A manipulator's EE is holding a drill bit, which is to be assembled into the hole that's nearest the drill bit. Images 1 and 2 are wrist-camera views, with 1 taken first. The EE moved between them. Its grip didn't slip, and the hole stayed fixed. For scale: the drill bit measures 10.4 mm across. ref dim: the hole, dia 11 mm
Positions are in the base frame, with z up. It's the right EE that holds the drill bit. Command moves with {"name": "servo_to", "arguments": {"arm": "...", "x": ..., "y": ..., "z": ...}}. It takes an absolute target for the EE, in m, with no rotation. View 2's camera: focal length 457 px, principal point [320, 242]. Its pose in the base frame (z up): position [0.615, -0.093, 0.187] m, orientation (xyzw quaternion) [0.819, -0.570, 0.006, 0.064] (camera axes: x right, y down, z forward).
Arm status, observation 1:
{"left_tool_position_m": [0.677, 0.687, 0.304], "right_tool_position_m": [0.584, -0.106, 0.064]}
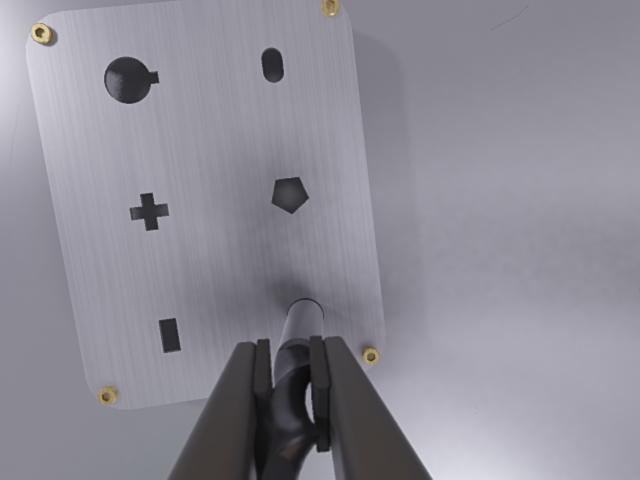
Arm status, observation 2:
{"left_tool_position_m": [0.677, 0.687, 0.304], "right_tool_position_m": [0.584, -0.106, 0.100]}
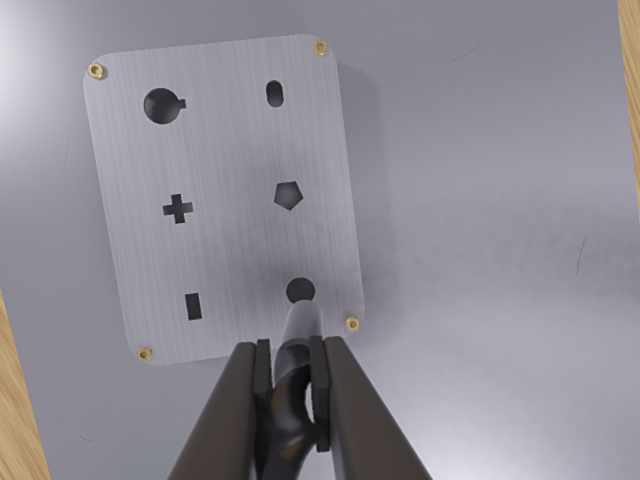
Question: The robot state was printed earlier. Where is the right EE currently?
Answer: [0.584, -0.106, 0.100]
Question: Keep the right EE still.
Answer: {"name": "servo_to", "arguments": {"arm": "right", "x": 0.584, "y": -0.106, "z": 0.100}}
